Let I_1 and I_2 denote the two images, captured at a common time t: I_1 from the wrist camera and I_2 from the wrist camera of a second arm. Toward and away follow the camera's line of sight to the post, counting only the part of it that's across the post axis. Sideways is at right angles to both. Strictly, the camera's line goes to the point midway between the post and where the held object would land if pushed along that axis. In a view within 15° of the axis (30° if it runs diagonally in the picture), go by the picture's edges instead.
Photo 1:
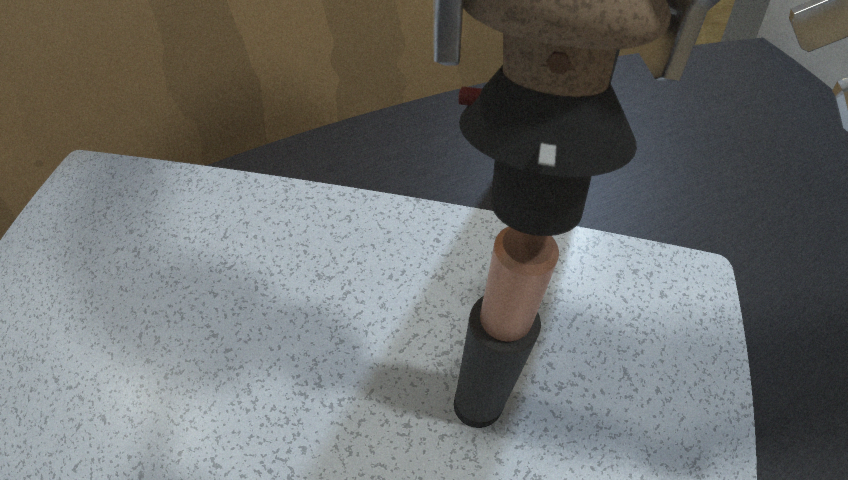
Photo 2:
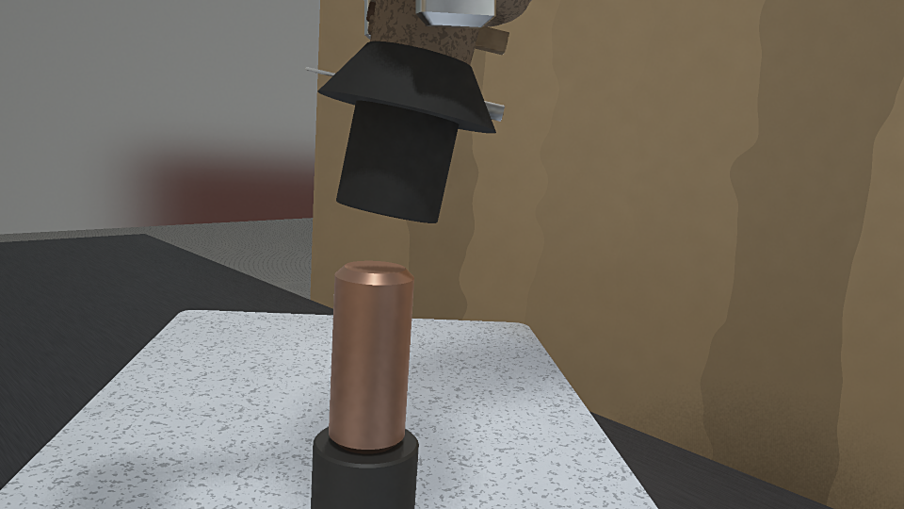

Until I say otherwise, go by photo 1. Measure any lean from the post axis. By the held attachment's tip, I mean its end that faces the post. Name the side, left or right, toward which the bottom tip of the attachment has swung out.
right

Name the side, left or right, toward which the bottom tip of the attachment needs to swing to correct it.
left

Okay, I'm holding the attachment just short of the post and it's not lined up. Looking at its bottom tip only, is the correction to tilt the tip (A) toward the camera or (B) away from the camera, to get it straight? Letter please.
B

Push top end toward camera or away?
toward

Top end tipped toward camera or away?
away

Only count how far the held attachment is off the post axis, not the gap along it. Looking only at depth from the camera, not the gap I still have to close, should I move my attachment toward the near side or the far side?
Toward the near side.

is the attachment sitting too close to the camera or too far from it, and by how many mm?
too far from the camera, 2 mm

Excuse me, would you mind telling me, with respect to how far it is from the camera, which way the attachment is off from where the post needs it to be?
Too far from the camera
